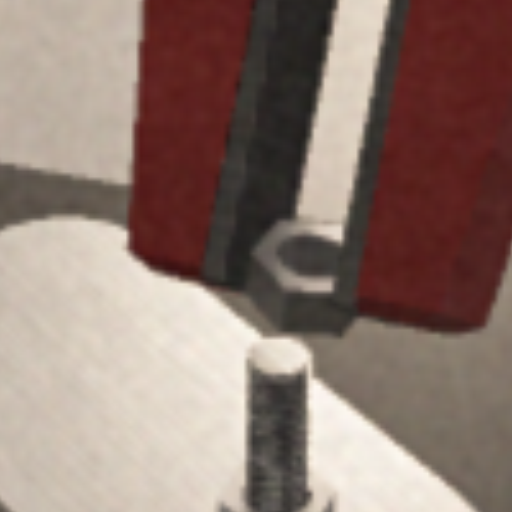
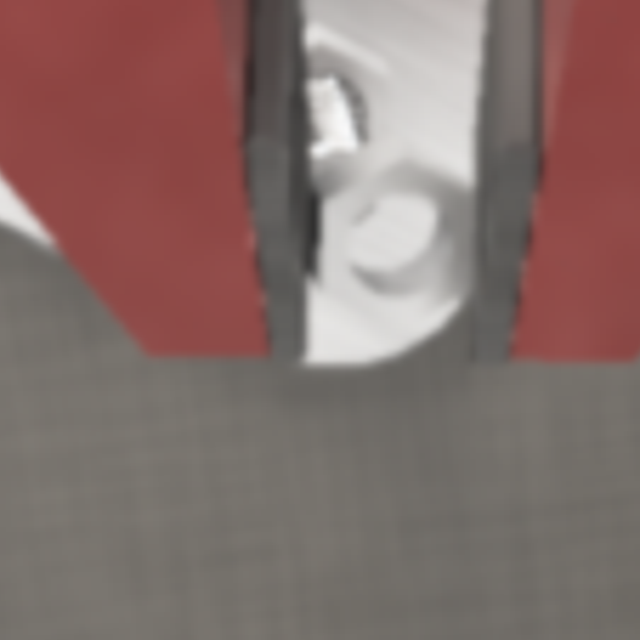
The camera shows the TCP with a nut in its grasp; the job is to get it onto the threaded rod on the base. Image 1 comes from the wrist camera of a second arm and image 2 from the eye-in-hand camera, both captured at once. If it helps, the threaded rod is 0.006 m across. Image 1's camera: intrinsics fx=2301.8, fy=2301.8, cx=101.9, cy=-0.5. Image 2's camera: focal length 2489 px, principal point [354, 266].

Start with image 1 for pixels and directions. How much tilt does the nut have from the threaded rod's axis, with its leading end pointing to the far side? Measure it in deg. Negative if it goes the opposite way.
3

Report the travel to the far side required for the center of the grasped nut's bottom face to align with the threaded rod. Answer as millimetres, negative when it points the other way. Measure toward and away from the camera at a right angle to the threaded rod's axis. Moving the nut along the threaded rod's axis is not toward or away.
1

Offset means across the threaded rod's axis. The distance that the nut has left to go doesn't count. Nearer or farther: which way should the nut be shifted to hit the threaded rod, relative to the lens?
Farther

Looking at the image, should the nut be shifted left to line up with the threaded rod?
Yes
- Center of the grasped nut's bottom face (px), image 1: [306, 301]
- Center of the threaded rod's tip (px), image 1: [279, 355]
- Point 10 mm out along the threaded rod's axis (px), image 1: [280, 264]
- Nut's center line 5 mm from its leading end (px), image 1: [313, 257]
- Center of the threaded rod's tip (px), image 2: [336, 188]
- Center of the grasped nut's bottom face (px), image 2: [383, 219]
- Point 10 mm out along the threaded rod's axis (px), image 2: [347, 239]
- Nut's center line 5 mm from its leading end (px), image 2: [400, 245]
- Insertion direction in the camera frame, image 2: [-0.07, -0.33, 0.94]
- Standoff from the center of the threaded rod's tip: 7 mm
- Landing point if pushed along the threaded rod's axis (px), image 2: [374, 186]
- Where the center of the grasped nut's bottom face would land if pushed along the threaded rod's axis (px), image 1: [304, 362]
